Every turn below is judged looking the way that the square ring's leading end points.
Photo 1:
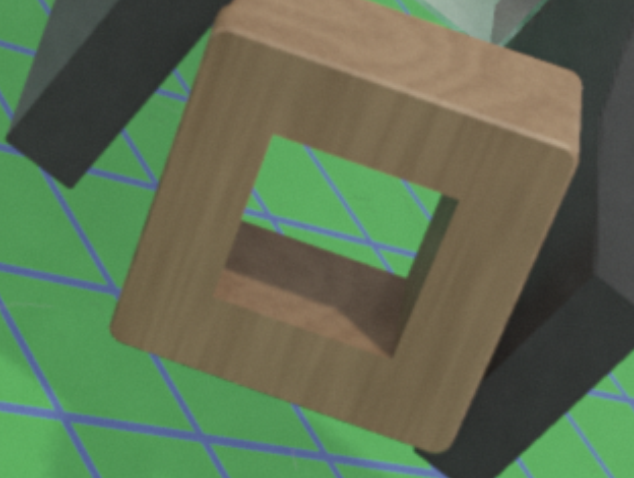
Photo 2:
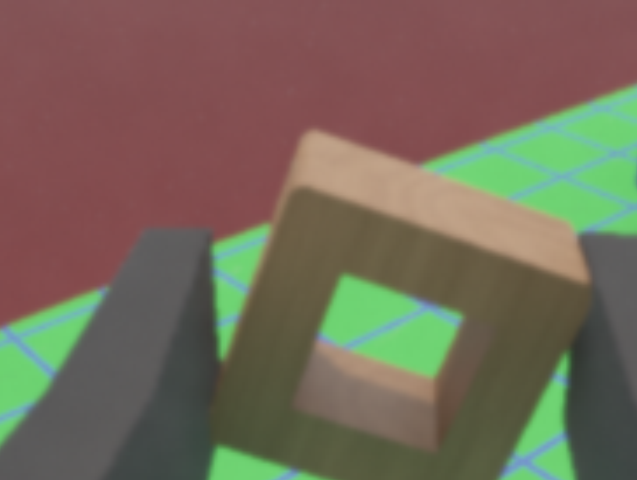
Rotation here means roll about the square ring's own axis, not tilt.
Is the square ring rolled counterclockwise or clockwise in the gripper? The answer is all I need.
clockwise
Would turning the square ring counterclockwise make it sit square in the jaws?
yes
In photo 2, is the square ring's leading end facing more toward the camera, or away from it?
away
